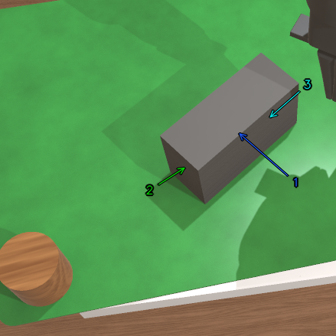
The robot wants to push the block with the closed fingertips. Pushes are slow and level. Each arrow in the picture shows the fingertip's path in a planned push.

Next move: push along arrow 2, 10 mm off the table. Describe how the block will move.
It slides along with almost no turn.
